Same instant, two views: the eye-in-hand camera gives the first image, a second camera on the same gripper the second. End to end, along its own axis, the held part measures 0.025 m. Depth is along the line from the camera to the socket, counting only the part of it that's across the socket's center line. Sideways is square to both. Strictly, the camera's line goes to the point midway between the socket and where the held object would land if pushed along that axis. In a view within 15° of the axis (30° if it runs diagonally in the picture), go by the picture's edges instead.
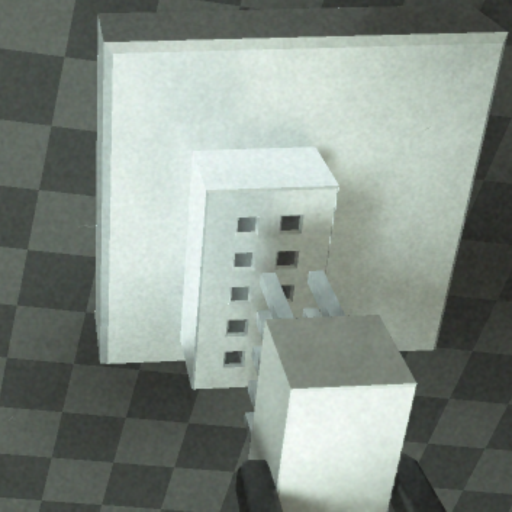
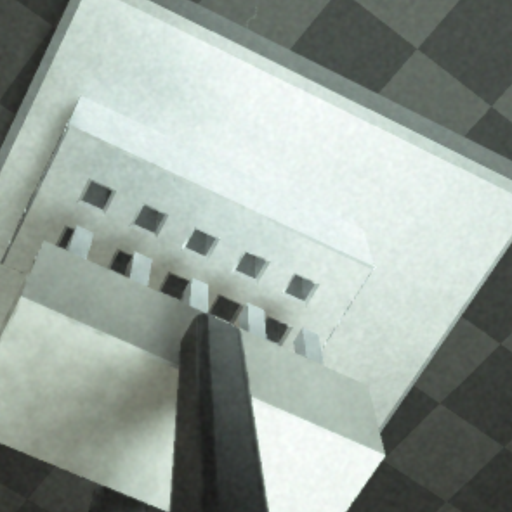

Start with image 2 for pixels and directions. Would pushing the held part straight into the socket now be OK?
Yes. It's lined up and straight, so slide it straight in.
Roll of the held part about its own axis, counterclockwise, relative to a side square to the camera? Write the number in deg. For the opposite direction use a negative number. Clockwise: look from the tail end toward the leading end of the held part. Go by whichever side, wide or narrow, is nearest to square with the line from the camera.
-22
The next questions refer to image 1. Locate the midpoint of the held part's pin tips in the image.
[281, 349]
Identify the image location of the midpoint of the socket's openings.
[261, 294]
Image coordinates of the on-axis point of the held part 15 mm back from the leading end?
[311, 428]
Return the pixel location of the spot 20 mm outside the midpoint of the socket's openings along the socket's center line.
[295, 385]
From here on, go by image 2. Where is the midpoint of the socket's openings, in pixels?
[187, 266]
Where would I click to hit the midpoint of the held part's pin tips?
[182, 312]
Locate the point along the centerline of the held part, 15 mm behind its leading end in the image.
[176, 383]
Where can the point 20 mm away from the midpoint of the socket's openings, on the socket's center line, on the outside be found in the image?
[182, 347]
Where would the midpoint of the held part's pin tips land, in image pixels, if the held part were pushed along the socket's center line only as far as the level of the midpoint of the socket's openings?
[185, 265]
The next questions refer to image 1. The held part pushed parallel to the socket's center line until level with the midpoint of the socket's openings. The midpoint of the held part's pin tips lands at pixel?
[261, 296]
